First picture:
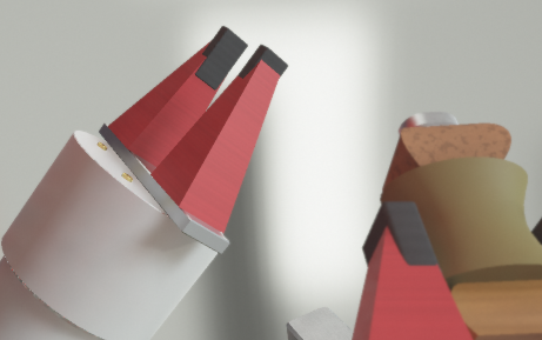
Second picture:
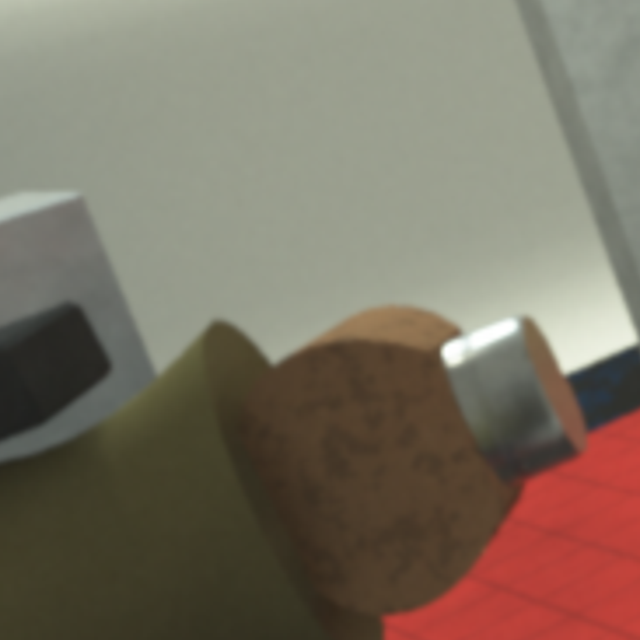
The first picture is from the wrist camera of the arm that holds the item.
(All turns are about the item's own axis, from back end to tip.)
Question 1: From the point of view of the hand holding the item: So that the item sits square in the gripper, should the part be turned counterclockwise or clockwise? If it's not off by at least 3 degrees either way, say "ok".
clockwise
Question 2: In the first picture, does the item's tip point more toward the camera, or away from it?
away
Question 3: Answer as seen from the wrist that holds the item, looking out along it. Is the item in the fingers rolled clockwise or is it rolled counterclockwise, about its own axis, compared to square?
counterclockwise
